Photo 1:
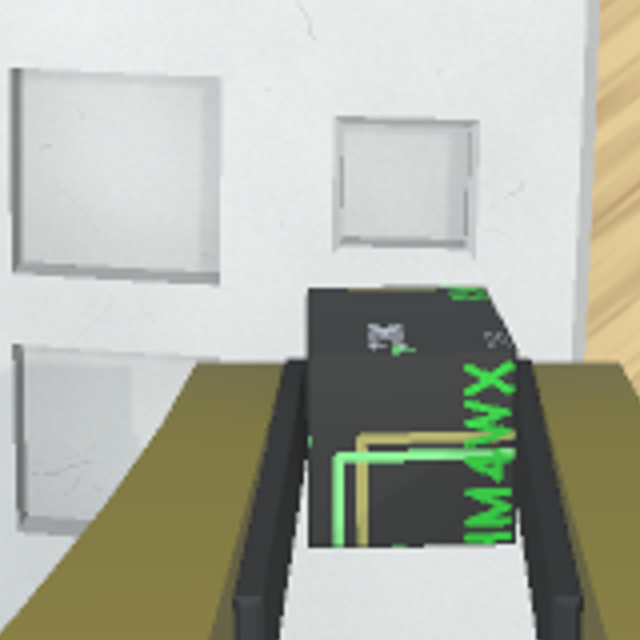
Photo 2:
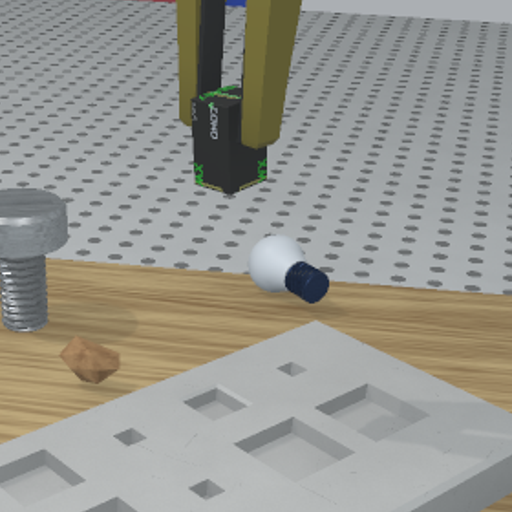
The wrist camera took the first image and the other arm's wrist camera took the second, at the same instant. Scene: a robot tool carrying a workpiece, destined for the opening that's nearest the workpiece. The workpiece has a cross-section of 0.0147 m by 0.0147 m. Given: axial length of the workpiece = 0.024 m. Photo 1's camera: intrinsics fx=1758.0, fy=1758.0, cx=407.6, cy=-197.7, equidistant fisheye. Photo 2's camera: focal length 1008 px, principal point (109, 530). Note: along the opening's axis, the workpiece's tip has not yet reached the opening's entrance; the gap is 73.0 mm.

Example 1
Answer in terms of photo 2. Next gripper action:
Swing the workpiece's rear end 5.6° to the right, pivoting on its tip. Shift the workpiece 0.1 cm away from the viewer. Then slide it straight in.
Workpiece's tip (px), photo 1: (396, 371)
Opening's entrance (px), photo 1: (405, 189)
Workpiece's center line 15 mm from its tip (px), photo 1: (405, 418)
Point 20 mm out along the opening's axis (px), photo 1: (405, 227)
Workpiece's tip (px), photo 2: (230, 182)
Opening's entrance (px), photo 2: (215, 401)
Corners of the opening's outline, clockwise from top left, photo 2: (181, 399), (216, 384), (248, 403), (213, 418)
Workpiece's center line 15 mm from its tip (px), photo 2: (229, 129)
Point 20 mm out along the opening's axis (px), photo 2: (219, 347)
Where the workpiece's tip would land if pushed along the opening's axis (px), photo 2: (215, 402)
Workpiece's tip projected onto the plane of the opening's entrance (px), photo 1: (400, 184)
